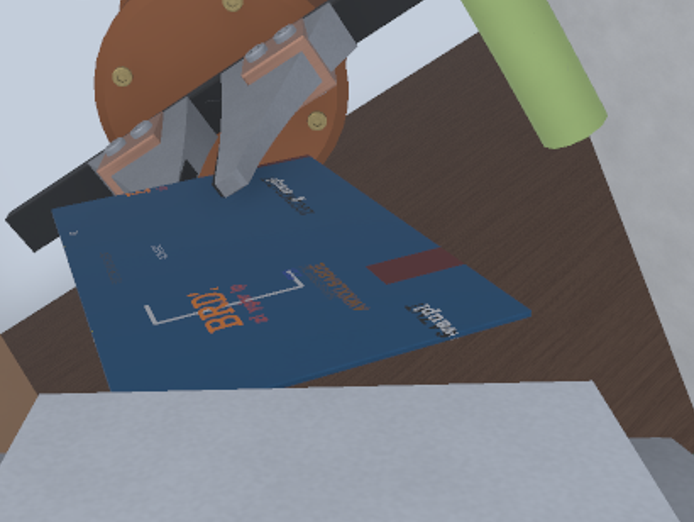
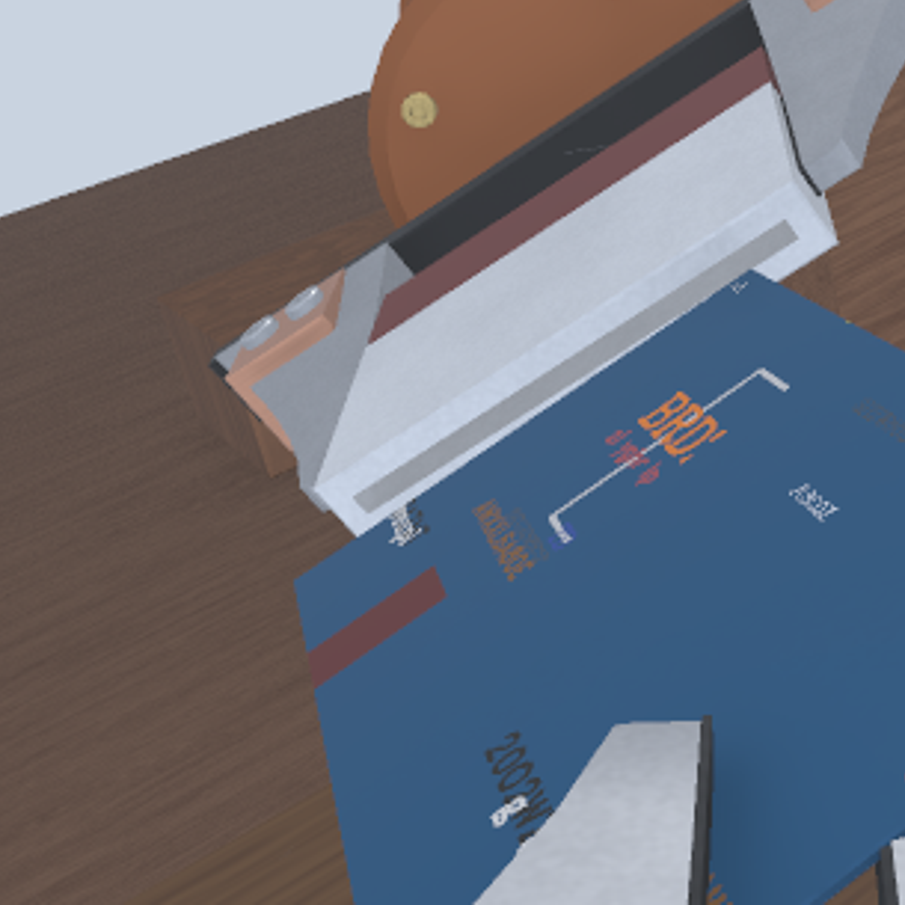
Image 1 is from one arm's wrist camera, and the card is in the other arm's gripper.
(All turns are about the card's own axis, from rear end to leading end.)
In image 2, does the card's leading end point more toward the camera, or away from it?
away
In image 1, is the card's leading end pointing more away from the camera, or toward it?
toward
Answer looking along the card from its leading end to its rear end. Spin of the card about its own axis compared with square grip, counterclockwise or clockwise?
clockwise
